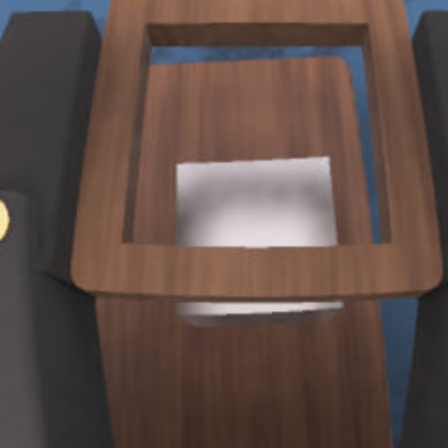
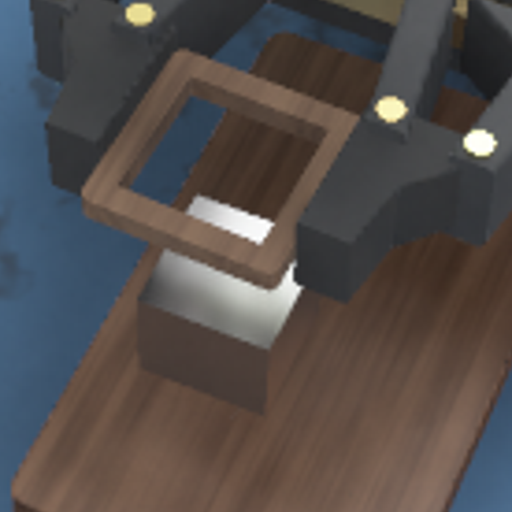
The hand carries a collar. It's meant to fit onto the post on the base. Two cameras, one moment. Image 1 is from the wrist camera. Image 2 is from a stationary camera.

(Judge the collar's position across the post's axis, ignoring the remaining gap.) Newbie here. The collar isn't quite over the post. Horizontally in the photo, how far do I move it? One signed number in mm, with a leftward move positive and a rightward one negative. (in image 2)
-2 mm

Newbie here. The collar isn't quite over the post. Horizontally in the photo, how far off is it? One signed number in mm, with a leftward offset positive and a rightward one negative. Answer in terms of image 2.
+2 mm

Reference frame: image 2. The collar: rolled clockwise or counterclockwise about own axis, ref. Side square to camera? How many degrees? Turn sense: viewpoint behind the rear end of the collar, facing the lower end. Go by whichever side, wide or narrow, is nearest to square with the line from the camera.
Clockwise, 27.0 deg

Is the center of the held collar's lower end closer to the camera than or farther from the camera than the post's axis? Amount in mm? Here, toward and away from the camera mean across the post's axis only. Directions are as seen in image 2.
Closer, 2 mm

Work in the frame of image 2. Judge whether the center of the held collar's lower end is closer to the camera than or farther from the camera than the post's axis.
Closer

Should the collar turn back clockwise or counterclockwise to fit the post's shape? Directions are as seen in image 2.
counterclockwise

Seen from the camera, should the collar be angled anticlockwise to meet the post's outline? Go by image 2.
Yes
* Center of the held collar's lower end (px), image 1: [256, 143]
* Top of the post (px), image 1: [256, 234]
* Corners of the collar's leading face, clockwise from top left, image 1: [119, 16], [394, 16], [430, 296], [83, 296]
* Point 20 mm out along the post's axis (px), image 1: [253, 194]
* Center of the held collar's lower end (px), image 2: [224, 175]
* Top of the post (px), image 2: [232, 270]
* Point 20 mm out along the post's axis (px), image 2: [234, 200]
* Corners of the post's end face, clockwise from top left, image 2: [196, 194], [325, 242], [269, 350], [136, 299]
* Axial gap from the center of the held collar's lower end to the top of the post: 29 mm
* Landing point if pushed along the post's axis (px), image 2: [222, 280]
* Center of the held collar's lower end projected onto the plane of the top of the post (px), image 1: [260, 218]

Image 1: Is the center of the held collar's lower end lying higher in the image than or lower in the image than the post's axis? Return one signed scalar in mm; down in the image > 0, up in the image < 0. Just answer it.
-3

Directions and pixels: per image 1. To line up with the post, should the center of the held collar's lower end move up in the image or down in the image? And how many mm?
Down, 3 mm
